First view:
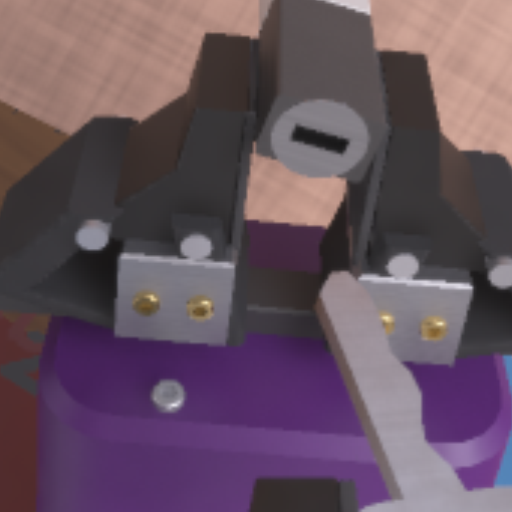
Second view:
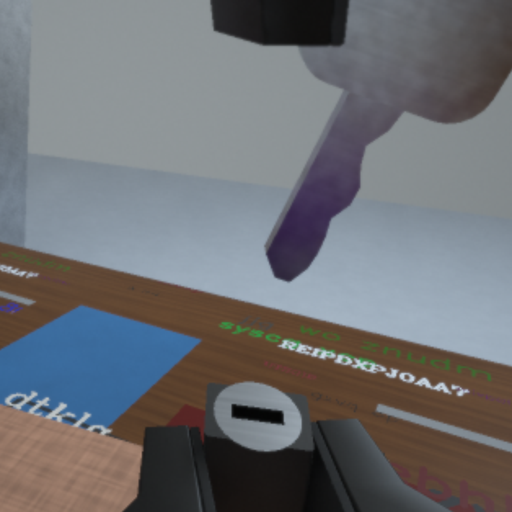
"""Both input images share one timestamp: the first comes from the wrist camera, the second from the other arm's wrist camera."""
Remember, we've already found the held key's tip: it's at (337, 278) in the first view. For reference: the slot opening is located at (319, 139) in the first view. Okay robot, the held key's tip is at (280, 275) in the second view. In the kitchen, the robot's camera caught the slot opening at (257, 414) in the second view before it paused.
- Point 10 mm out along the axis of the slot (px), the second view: (262, 362)
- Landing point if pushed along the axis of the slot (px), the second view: (265, 415)
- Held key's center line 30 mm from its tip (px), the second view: (386, 79)
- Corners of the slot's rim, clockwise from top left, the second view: (231, 403), (283, 411), (284, 425), (231, 417)
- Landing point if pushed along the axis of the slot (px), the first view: (328, 141)
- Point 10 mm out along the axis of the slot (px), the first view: (322, 188)

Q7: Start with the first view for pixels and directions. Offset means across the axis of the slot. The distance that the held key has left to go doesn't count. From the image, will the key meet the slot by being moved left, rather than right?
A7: Yes
